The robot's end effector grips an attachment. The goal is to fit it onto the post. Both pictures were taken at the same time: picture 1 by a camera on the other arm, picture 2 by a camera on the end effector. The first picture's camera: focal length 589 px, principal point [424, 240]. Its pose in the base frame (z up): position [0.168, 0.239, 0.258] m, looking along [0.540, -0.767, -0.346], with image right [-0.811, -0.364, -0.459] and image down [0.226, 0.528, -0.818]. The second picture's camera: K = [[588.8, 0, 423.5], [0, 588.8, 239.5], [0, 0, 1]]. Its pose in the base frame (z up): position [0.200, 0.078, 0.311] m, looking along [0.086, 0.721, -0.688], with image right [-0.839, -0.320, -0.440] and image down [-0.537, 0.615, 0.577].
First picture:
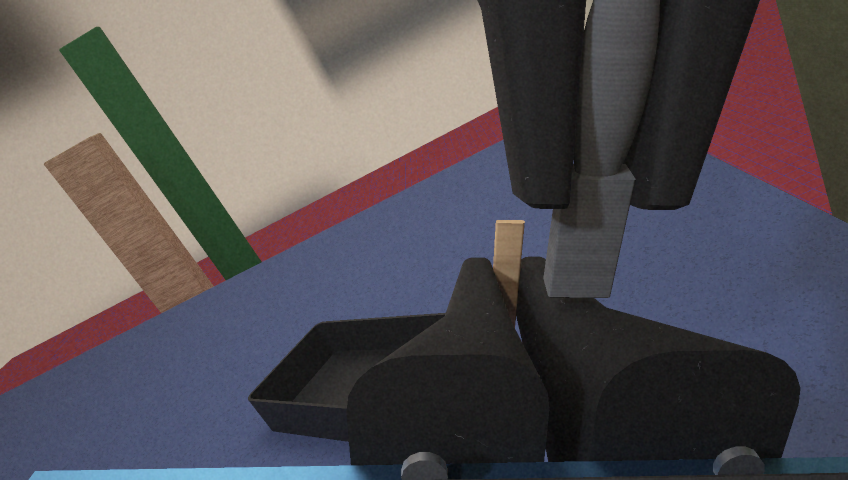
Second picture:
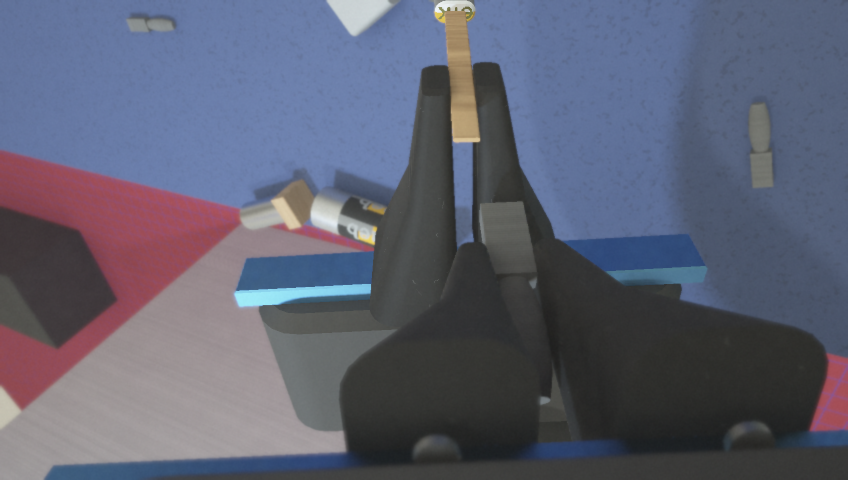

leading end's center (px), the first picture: [575, 288]
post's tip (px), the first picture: [510, 221]
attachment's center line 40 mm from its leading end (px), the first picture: [622, 24]
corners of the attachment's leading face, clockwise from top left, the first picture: [542, 278], [602, 279], [610, 299], [548, 298]
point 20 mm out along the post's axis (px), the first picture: [518, 120]
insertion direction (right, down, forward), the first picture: [0.02, 0.83, 0.56]
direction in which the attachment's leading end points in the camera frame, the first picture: [0.00, 0.85, 0.53]
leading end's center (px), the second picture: [500, 209]
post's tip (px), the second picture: [466, 140]
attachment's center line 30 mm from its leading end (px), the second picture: [519, 321]
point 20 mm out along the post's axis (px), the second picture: [473, 214]
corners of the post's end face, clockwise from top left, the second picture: [453, 138], [480, 137], [479, 141], [453, 142]
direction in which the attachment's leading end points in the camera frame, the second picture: [-0.03, -0.74, 0.67]
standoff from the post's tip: 0.3 mm
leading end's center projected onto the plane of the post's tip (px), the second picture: [500, 208]
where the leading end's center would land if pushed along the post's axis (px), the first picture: [575, 290]
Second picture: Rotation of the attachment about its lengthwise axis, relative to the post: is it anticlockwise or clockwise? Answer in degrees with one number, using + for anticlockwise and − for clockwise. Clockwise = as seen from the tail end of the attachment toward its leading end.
2
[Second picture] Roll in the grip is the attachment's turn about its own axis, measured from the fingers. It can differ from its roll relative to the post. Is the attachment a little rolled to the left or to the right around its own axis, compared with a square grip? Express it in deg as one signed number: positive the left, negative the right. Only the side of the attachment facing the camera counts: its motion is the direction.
0
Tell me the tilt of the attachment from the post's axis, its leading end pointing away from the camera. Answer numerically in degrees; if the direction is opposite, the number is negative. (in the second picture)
2
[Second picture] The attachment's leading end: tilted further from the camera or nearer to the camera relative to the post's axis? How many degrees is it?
further, 2°
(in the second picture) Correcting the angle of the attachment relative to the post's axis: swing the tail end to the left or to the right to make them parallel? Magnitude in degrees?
left, 1°
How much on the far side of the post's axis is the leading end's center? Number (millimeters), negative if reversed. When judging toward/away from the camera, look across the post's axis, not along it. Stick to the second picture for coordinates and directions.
21.2
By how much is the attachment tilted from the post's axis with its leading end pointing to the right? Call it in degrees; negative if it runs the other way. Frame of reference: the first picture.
-1
